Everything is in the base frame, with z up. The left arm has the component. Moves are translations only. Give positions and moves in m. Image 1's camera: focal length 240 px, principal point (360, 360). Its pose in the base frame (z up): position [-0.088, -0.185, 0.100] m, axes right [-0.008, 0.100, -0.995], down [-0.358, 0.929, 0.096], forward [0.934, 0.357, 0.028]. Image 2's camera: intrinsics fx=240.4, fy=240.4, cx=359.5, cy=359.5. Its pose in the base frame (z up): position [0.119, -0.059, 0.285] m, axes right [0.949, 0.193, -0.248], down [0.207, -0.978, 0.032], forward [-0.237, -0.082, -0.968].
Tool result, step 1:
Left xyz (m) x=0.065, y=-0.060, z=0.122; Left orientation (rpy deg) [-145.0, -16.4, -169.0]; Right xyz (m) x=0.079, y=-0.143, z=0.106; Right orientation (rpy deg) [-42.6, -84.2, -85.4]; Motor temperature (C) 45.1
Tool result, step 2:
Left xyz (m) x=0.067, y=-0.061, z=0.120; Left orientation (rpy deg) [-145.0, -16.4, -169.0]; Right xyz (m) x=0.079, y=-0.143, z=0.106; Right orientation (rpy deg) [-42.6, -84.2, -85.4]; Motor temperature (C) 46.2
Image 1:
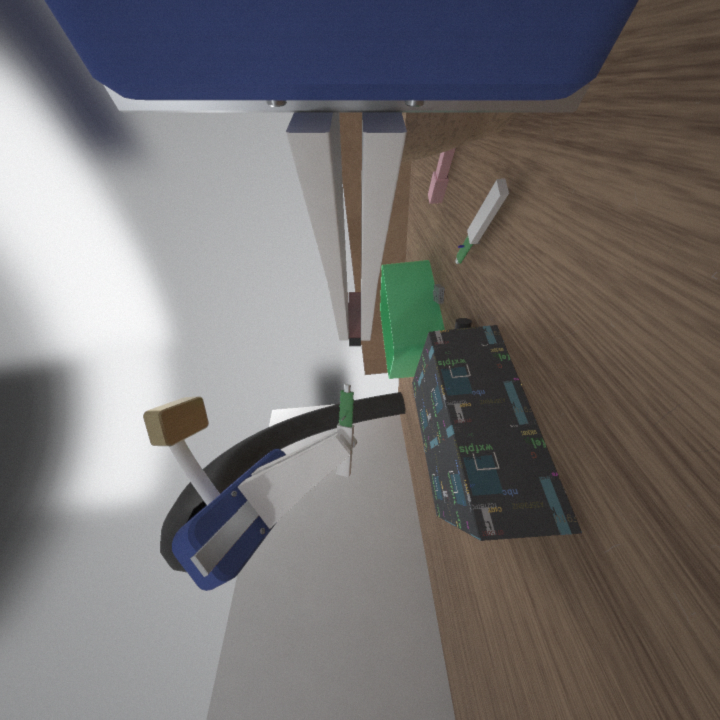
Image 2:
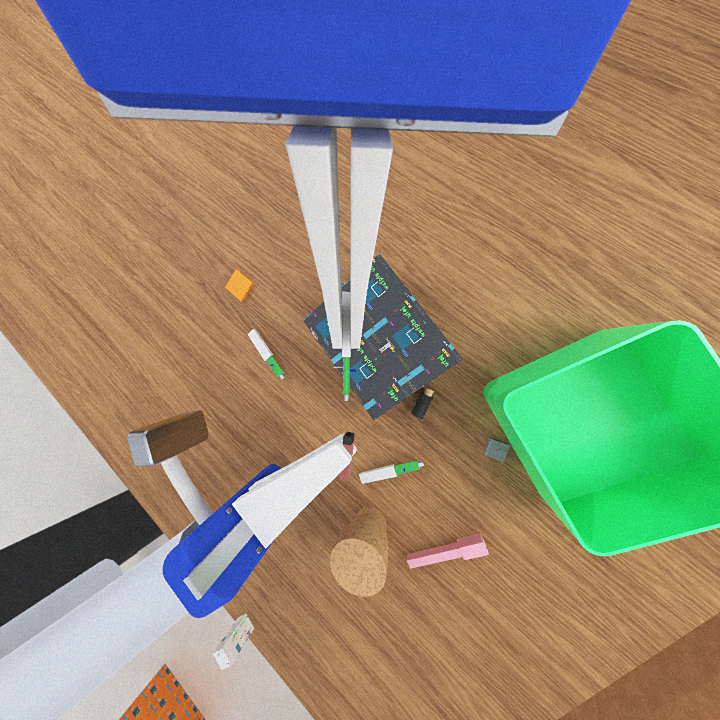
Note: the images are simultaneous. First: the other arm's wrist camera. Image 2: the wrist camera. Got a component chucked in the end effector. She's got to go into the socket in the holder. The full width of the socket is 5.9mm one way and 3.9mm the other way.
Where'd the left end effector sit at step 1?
x=0.065, y=-0.060, z=0.122

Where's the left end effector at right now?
x=0.067, y=-0.061, z=0.120
